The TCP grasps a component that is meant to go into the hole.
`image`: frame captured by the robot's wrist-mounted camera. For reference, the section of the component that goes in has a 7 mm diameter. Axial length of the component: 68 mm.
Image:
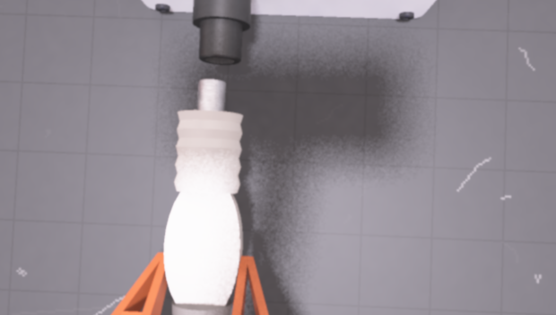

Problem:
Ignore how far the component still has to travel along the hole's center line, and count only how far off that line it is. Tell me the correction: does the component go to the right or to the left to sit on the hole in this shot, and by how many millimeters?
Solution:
To the right, 2 millimeters
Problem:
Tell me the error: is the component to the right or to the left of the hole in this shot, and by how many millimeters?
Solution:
To the left, 2 millimeters
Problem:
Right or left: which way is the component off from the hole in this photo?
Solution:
It's off to the left.
